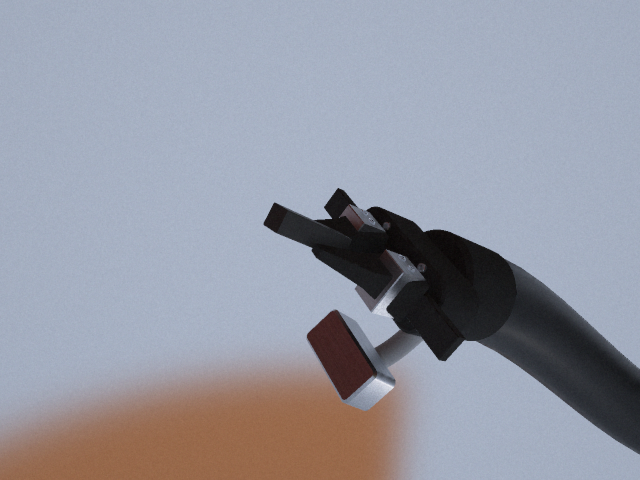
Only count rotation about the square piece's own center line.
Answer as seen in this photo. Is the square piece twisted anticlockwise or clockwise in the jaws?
Anticlockwise

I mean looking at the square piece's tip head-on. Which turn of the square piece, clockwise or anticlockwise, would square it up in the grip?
Clockwise

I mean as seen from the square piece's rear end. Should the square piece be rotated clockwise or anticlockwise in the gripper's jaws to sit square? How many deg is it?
17 degrees anticlockwise
